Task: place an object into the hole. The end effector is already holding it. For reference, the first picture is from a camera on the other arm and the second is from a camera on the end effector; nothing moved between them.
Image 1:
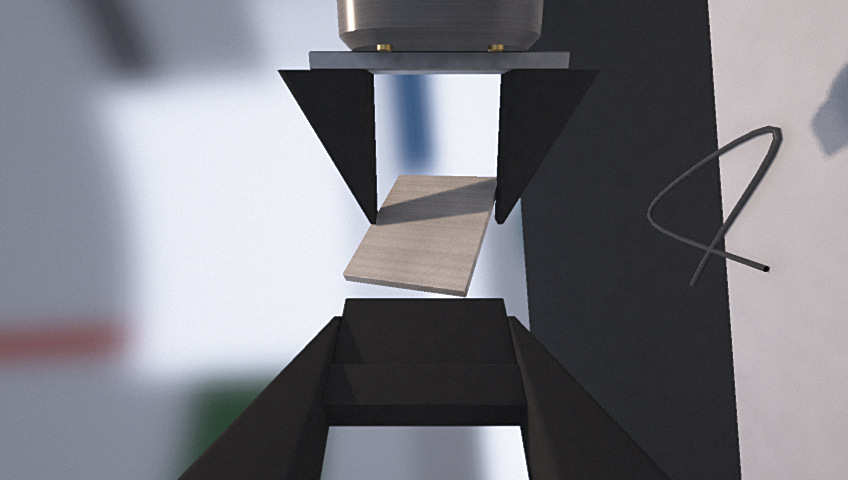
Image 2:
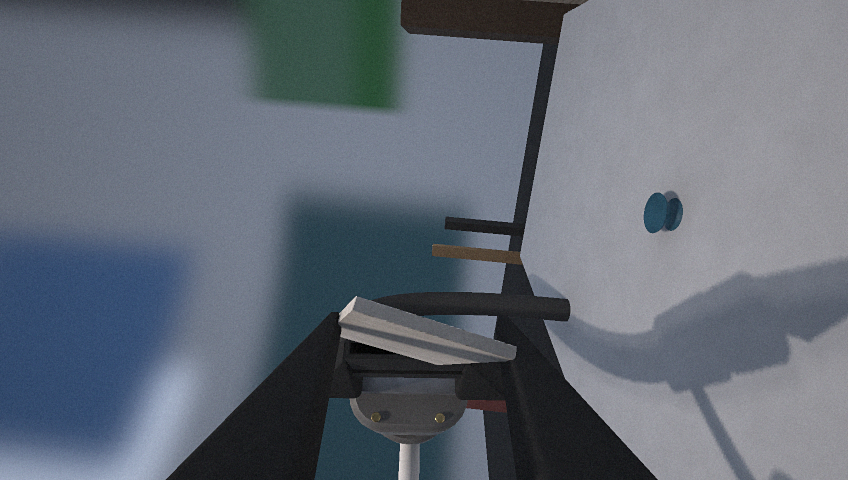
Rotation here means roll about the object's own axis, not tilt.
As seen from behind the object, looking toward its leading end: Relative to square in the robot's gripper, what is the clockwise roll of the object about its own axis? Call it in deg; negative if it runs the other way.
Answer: 13
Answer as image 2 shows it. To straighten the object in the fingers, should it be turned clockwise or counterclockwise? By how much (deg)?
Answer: 13° counterclockwise
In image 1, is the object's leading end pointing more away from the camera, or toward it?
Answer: Toward
